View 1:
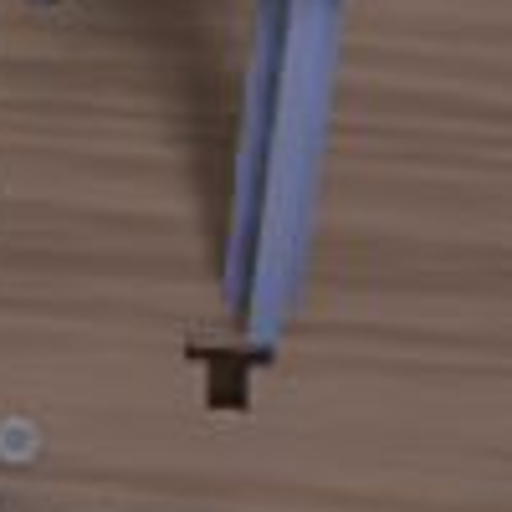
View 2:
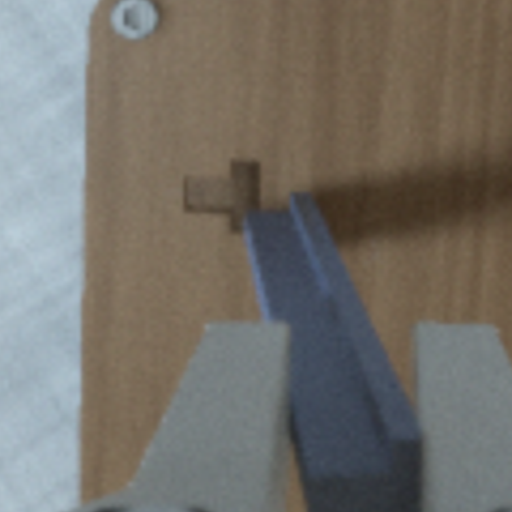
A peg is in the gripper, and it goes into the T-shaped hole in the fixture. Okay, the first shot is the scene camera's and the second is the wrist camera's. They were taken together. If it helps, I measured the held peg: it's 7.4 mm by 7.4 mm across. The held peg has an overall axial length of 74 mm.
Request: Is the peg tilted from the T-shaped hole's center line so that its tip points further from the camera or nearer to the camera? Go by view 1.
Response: Nearer

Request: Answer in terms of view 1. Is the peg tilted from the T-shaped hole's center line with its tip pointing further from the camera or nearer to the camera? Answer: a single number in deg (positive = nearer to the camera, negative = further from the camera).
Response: +7

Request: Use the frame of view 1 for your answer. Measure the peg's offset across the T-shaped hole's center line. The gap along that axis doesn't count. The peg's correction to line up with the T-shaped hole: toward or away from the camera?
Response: Toward

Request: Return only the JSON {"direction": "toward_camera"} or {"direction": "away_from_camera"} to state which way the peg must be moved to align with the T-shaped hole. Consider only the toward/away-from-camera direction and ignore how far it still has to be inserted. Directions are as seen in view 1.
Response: {"direction": "toward_camera"}

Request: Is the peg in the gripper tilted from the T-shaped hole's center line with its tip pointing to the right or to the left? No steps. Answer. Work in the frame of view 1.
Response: Right

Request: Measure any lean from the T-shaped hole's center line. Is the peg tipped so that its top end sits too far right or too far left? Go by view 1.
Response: left

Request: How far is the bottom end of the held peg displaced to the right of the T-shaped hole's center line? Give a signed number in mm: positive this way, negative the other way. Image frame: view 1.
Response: +2

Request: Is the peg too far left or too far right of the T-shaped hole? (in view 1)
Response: right

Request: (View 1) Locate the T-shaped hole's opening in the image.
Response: (228, 371)

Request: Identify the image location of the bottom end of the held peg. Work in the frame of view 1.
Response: (260, 313)

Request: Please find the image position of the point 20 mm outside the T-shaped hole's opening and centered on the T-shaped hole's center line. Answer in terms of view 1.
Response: (252, 257)

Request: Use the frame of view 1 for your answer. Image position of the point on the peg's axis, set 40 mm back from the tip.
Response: (300, 26)

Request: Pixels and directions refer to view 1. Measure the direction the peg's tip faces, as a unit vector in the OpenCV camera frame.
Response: [0.01, 0.59, 0.81]

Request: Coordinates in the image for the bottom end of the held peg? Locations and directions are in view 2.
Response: (277, 224)

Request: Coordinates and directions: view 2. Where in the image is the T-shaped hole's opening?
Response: (222, 196)

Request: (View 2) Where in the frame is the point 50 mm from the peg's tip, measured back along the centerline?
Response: (326, 371)

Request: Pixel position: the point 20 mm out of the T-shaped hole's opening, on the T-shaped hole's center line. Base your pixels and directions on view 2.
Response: (204, 243)

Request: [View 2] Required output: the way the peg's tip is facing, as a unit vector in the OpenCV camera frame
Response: [-0.13, -0.15, 0.98]

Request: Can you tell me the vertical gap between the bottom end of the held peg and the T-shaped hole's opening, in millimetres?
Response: 1 mm

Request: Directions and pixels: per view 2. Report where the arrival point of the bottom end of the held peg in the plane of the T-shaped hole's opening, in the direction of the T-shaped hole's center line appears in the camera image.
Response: (277, 222)

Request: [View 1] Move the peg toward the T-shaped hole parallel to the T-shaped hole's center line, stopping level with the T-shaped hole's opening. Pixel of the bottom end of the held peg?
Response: (259, 317)

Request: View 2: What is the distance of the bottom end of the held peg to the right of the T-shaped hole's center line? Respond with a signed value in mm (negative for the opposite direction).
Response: +6
